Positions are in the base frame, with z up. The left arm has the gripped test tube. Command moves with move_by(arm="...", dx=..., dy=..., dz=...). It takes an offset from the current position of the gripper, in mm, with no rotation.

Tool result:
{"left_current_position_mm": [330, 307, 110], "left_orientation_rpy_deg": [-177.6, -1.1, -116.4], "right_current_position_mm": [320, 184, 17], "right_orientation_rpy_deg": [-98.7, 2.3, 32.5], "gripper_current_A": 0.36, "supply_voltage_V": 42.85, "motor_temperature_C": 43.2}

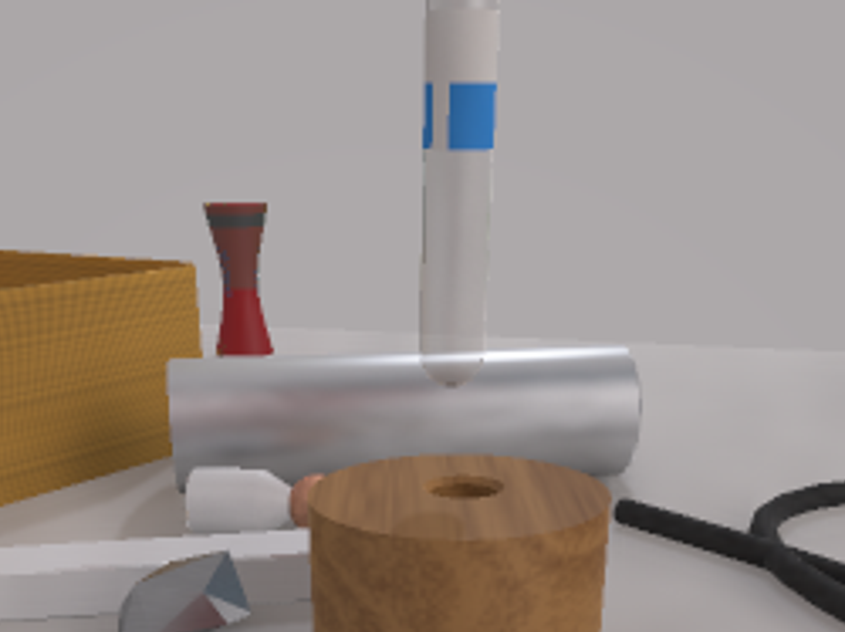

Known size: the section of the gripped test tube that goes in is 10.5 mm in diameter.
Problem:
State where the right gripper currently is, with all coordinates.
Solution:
[320, 184, 17]

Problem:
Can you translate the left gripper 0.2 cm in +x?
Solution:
move_by(arm="left", dx=2, dy=0, dz=0)
